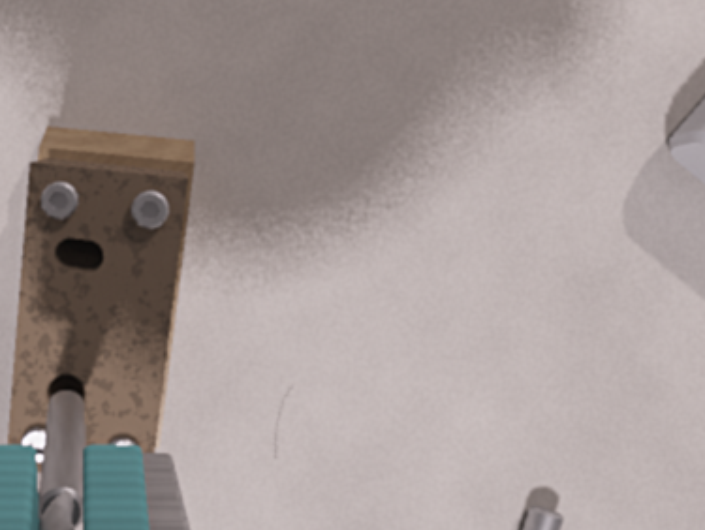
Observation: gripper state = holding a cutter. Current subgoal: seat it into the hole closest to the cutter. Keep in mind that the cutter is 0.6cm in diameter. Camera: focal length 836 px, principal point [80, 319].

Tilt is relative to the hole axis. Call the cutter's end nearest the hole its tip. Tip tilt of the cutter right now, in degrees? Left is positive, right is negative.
+5°

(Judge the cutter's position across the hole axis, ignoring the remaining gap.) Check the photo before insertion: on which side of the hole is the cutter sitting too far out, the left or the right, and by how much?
The right, 0.8 mm

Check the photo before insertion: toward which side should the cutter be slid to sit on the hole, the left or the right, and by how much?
The left, 0.8 mm
